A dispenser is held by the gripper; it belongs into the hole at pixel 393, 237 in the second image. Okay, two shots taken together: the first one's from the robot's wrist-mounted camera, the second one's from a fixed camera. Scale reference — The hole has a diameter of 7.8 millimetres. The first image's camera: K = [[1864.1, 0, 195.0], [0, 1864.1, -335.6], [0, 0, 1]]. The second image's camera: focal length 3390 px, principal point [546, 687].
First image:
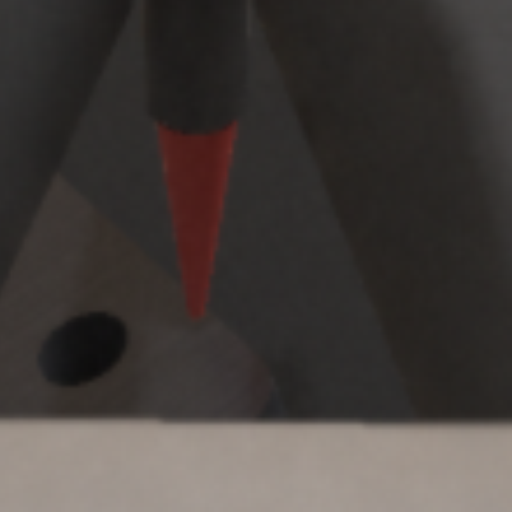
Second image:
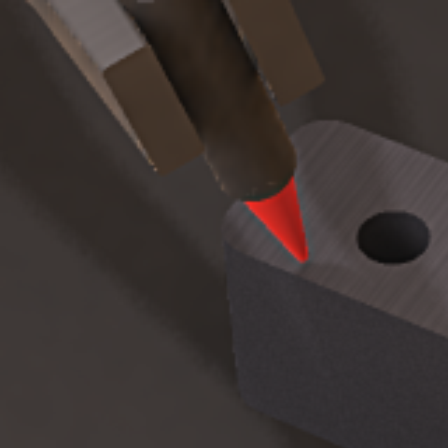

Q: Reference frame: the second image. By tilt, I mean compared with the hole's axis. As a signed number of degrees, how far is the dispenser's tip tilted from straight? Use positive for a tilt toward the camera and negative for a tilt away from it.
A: -15°
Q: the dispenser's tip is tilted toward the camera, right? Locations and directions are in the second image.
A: no
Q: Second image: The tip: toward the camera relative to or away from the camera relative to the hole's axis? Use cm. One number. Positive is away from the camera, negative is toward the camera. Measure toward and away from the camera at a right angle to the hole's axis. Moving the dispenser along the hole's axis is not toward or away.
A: -0.3
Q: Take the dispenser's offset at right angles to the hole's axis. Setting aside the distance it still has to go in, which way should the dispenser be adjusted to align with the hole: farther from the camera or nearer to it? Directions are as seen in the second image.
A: Farther
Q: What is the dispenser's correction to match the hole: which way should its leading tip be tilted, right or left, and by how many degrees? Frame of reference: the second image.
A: Left, 11 degrees
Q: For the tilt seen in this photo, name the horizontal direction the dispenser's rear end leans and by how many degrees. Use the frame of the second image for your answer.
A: Left, 11°
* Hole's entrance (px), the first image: [82, 348]
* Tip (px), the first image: [196, 313]
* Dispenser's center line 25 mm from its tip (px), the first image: [196, 32]
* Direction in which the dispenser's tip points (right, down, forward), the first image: [0.00, 0.96, 0.28]
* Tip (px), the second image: [302, 256]
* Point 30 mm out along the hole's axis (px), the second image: [383, 22]
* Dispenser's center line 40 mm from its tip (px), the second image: [199, 53]
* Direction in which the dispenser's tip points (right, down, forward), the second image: [0.17, 0.35, 0.92]
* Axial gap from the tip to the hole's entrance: 0.2 cm
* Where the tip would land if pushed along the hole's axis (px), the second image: [303, 266]
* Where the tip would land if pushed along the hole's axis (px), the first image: [201, 327]
